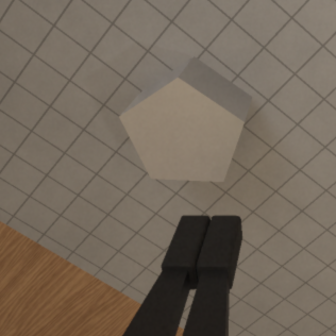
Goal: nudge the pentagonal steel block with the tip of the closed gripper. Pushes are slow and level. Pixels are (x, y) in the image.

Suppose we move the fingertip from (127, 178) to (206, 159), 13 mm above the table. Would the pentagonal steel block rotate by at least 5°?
Yes
